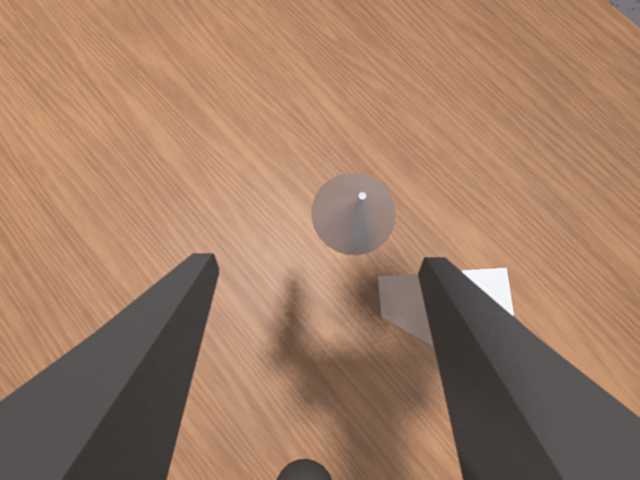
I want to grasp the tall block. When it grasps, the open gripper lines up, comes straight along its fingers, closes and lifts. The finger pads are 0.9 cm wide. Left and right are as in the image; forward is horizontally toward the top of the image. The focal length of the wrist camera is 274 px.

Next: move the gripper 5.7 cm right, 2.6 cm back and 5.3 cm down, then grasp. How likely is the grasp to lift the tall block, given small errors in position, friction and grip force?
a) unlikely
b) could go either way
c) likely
c

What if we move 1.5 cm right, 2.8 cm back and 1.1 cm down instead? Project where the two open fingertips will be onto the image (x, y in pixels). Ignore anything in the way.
(265, 342) and (454, 345)

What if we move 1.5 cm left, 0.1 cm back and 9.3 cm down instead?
(246, 272) and (347, 273)

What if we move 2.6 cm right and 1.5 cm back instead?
(293, 306) and (501, 309)

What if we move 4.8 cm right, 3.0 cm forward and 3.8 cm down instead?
(347, 205) and (487, 207)

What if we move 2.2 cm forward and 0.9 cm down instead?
(229, 204) and (408, 208)

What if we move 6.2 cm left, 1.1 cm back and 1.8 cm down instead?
(75, 292) and (248, 295)

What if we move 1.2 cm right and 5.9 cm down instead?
(279, 268) and (403, 270)

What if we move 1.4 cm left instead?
(174, 261) and (378, 264)
